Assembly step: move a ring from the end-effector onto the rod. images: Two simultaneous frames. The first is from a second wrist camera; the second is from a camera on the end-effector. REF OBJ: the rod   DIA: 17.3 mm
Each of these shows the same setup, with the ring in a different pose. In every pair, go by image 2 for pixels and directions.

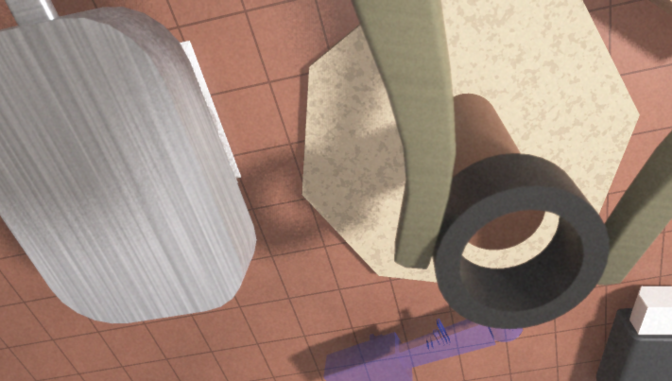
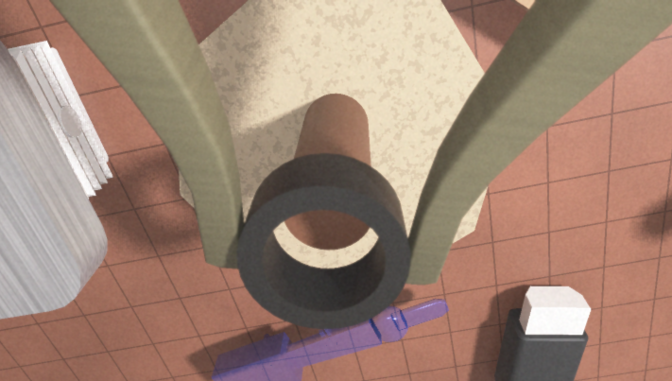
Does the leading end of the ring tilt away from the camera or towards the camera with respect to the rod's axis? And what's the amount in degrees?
0 degrees

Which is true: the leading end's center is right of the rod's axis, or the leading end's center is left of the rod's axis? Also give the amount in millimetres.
0 mm

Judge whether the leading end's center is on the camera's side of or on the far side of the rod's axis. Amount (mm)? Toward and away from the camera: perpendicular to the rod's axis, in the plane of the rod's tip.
0 mm

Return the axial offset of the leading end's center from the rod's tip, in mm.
5 mm

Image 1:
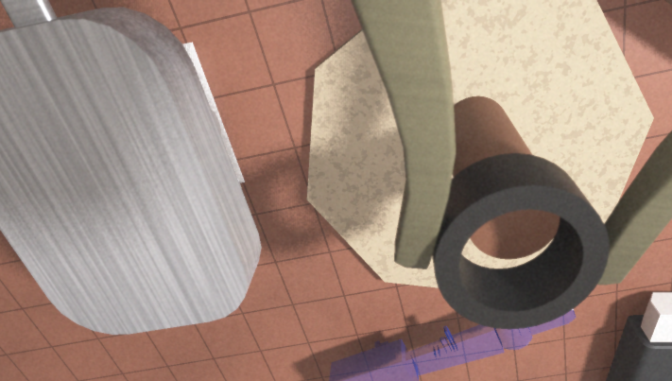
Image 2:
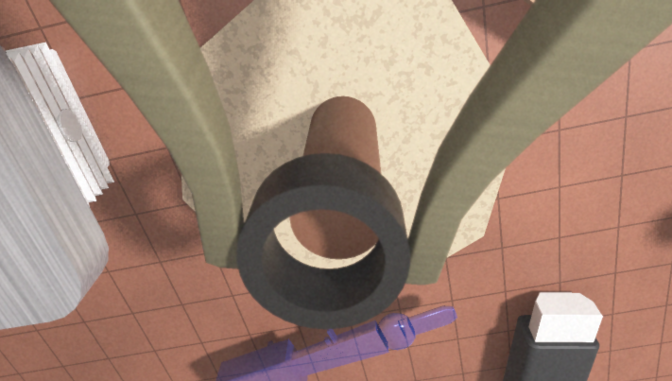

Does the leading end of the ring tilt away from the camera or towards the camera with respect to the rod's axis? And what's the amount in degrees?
0 degrees

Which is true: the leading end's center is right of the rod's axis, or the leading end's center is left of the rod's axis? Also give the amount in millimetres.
left, 2 mm

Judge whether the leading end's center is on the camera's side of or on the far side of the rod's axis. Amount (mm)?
far side, 1 mm

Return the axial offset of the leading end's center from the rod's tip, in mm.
1 mm

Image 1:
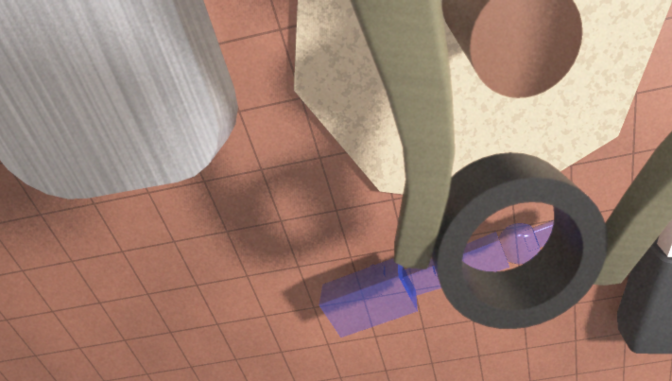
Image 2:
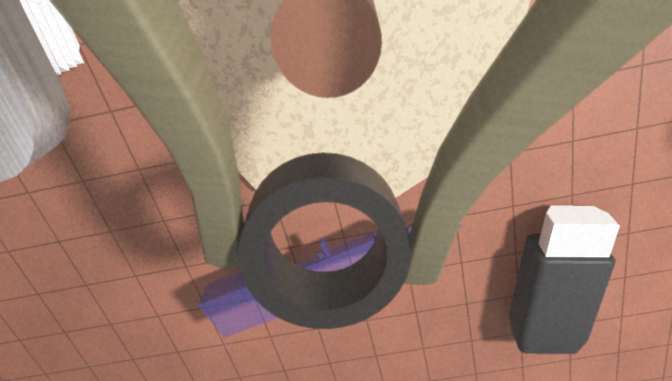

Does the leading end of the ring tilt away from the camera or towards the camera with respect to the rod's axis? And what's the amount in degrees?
away, 6 degrees

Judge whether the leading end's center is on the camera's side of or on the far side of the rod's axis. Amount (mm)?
far side, 30 mm

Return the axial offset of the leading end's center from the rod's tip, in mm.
4 mm

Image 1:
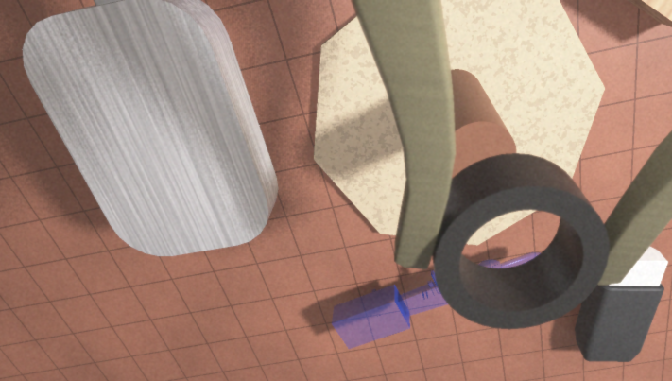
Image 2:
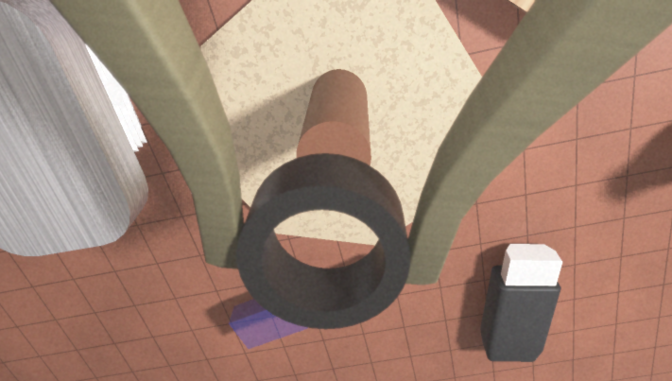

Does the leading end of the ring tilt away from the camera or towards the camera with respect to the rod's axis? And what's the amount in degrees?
0 degrees

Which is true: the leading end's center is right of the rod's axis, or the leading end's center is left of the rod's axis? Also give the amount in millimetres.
0 mm

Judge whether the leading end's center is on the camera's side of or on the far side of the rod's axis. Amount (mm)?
0 mm

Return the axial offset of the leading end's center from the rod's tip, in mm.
30 mm

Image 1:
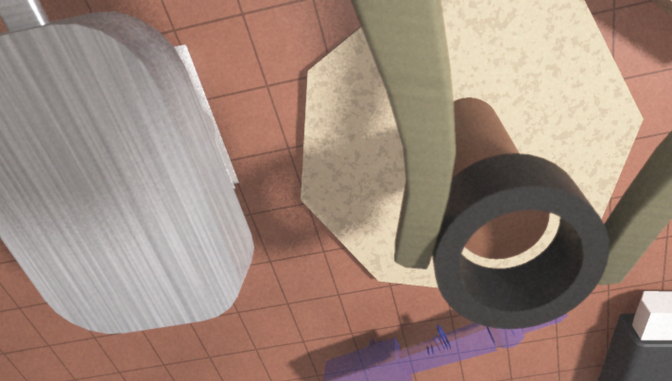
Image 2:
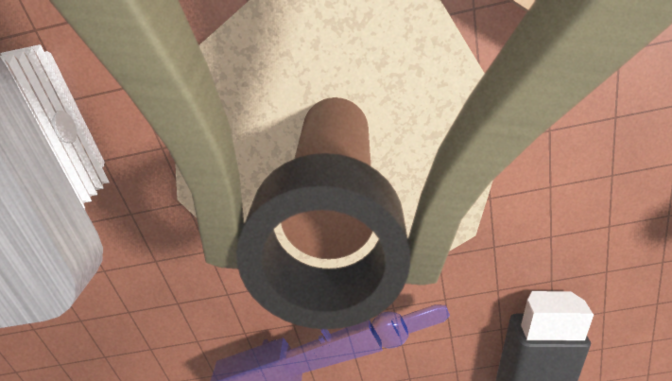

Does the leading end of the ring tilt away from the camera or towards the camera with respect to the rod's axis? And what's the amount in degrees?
0 degrees

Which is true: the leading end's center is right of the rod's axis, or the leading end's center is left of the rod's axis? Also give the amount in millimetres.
0 mm

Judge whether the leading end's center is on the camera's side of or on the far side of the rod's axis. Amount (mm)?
0 mm

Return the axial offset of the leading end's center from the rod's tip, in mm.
2 mm
